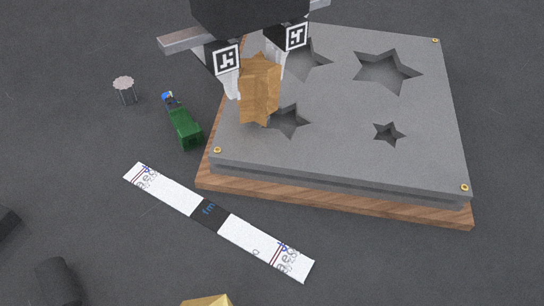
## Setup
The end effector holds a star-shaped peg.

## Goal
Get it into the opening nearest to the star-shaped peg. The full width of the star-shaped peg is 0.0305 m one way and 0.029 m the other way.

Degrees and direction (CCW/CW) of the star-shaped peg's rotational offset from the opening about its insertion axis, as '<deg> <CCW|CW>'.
18 CCW

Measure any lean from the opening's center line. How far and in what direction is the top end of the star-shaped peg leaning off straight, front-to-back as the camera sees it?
4° toward the camera

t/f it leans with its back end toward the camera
true

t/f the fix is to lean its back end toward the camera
false

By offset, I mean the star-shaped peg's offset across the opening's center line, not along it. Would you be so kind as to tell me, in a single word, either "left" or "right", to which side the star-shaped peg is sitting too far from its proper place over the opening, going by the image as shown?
left
